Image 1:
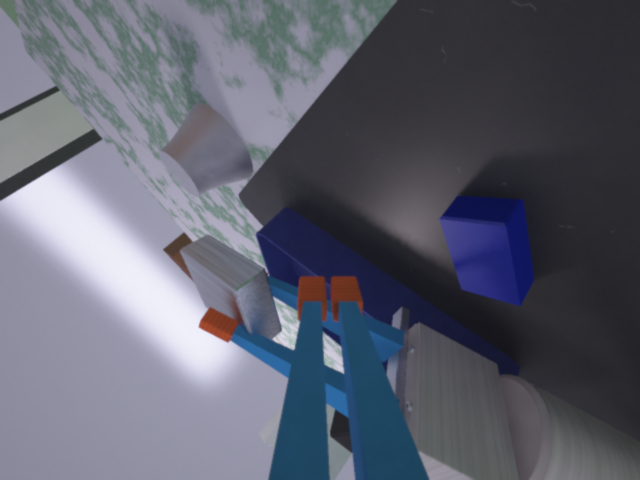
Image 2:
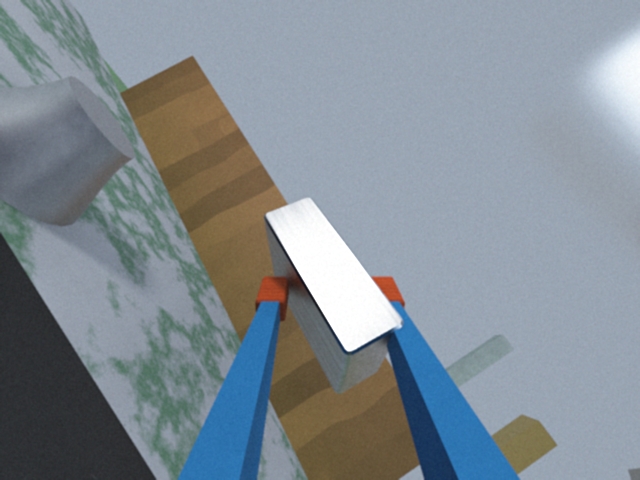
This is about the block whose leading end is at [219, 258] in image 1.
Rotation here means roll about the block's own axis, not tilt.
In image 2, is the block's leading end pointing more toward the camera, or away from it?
Away
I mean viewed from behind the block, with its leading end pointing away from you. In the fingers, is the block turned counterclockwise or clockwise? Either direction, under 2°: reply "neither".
Counterclockwise
